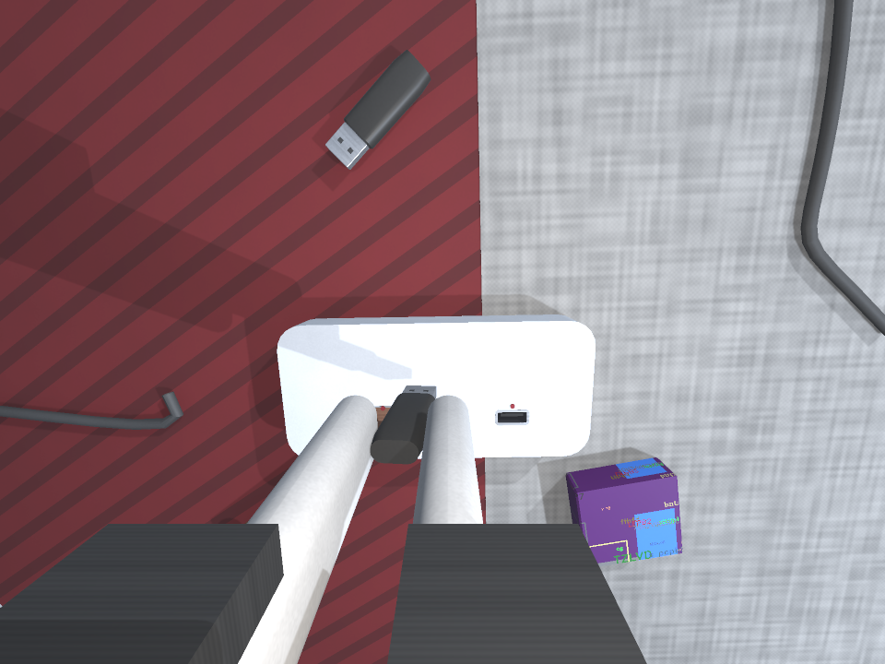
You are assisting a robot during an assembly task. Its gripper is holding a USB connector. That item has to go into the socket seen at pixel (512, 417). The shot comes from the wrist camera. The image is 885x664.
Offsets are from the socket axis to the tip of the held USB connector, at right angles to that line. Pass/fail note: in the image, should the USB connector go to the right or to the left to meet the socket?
To the right

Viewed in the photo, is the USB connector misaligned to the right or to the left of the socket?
Left

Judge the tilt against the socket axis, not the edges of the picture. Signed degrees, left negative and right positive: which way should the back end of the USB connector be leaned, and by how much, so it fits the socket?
+5°

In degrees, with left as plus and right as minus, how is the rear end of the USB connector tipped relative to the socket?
+5°

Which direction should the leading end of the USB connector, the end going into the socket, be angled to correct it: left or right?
left

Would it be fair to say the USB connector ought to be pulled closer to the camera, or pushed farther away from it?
pushed

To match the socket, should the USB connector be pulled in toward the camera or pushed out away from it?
Pushed out

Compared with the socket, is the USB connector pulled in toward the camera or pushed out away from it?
Pulled in
